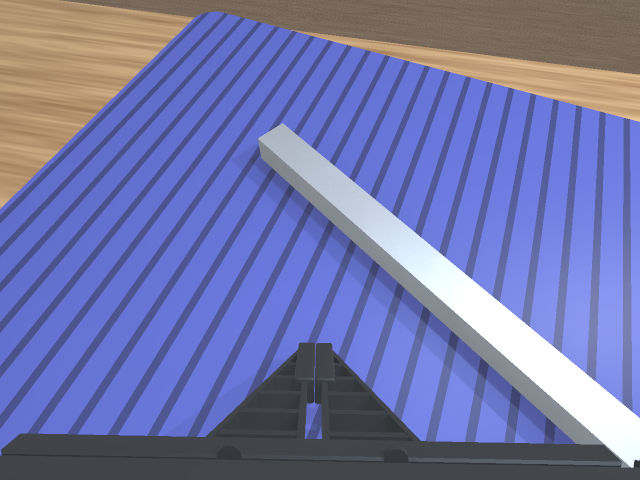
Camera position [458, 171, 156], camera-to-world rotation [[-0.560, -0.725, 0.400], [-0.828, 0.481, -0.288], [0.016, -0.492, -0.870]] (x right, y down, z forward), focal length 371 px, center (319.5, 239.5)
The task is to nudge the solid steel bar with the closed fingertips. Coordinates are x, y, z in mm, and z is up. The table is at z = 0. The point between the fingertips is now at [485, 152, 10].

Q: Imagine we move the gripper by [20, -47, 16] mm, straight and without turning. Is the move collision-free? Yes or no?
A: Yes

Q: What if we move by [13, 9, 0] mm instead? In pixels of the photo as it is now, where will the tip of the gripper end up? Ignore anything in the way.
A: [277, 338]
